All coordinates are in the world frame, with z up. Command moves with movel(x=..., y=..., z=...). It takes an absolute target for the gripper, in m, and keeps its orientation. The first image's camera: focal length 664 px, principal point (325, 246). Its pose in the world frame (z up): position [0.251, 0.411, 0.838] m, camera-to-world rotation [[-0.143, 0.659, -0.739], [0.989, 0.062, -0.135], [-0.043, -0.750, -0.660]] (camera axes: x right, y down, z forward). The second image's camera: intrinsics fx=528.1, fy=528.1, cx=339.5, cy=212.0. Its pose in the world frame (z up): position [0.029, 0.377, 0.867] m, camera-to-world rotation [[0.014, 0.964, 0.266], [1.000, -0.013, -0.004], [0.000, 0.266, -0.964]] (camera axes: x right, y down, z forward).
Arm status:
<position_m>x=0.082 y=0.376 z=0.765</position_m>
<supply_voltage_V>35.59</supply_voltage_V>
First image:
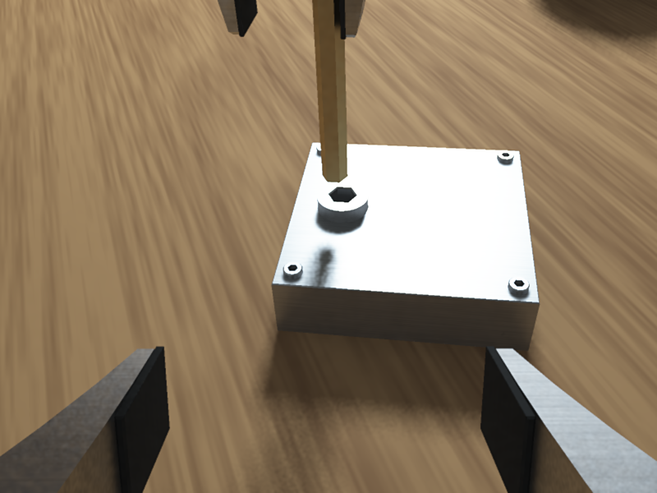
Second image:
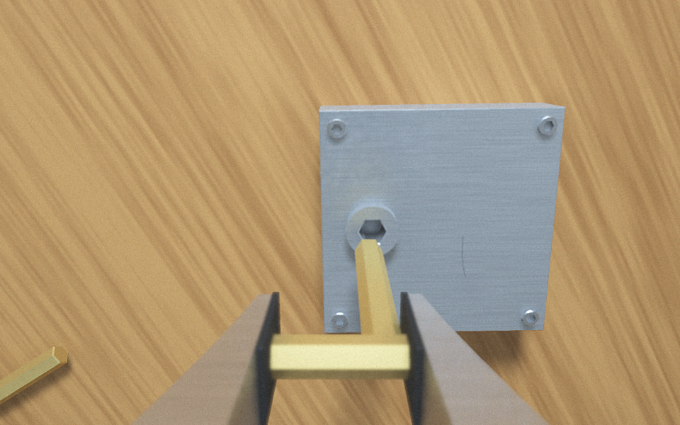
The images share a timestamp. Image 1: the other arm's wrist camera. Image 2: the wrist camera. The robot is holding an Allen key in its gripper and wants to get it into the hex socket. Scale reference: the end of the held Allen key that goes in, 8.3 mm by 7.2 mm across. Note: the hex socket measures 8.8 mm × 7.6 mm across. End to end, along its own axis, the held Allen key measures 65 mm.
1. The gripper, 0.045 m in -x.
movel(x=0.037, y=0.376, z=0.765)
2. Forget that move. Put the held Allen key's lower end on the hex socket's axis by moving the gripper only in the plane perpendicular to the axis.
movel(x=0.079, y=0.378, z=0.765)
